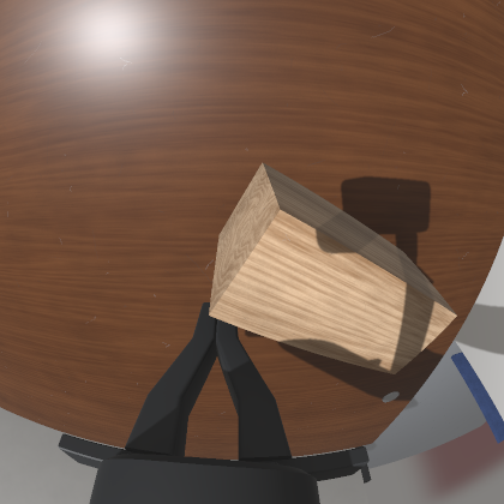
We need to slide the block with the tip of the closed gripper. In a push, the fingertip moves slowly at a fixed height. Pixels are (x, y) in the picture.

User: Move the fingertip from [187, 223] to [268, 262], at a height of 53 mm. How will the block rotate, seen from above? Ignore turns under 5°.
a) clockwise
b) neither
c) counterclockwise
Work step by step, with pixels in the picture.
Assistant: In the picture, it goes mostly right.
The center of mass is at [337, 275]. Projected to the push's height, it's at [350, 301].
The push's line passes through the center of mass.
Pushing right, through the center of mass, slides it with almost no turn.
Answer: b
